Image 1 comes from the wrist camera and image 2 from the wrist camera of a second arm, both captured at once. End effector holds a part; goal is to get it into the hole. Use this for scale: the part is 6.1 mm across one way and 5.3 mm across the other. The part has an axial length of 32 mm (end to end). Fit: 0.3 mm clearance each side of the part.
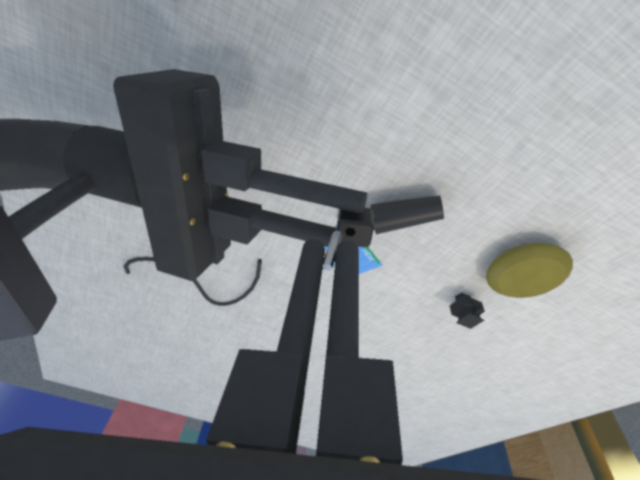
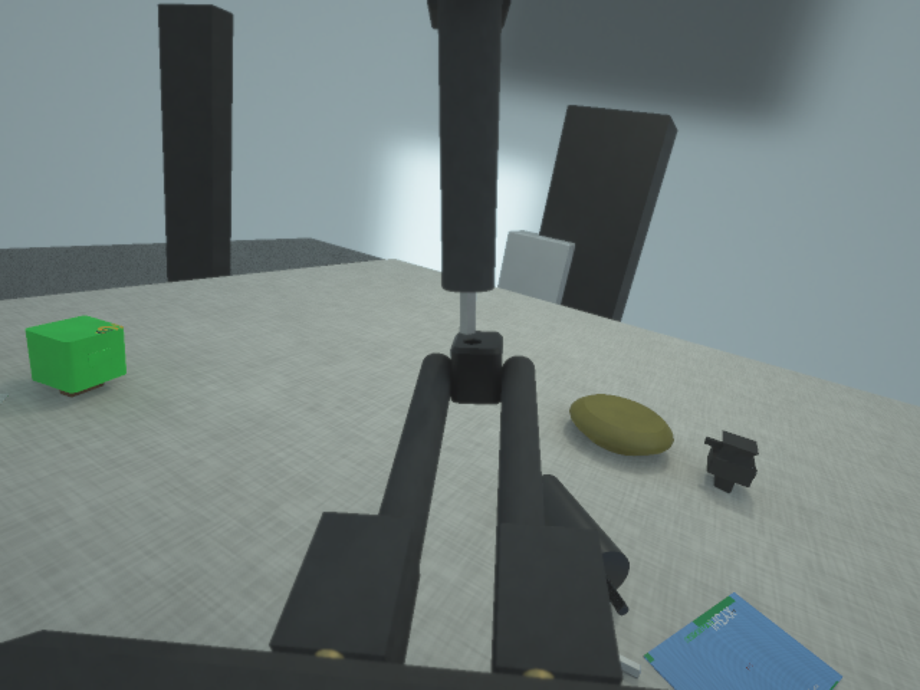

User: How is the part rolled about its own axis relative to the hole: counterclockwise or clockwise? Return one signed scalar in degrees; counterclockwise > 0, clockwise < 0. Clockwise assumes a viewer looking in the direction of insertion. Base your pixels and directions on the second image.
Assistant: 0
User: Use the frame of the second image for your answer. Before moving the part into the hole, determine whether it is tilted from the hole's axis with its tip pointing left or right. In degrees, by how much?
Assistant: 0 deg
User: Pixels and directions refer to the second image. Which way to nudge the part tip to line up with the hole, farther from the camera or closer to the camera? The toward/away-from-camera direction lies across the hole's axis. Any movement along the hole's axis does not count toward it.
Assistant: farther
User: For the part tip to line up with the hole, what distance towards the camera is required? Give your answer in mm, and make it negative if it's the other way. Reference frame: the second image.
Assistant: -7.6
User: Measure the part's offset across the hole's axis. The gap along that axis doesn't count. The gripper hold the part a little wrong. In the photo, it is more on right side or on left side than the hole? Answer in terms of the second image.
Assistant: Left side
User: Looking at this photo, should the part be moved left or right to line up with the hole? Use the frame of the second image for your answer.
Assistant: It should be moved right.
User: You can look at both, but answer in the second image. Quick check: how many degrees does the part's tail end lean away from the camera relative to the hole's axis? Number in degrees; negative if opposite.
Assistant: -7
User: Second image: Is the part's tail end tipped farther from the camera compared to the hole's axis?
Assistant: no
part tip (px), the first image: [337, 234]
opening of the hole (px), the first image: [350, 232]
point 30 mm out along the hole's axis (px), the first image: [348, 261]
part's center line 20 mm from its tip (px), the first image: [331, 253]
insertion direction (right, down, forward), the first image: [0.10, -0.55, 0.83]
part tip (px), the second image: [467, 332]
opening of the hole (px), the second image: [472, 341]
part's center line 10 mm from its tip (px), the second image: [467, 304]
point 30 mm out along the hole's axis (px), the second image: [472, 258]
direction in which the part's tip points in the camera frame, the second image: [0.00, 0.90, 0.44]
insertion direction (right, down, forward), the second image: [0.00, 0.94, 0.34]
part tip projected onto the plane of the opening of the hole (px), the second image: [467, 348]
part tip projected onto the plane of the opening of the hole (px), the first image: [338, 229]
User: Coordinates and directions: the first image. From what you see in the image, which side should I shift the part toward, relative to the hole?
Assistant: The right
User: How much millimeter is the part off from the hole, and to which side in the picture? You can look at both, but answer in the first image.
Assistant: 7.6 mm to the left
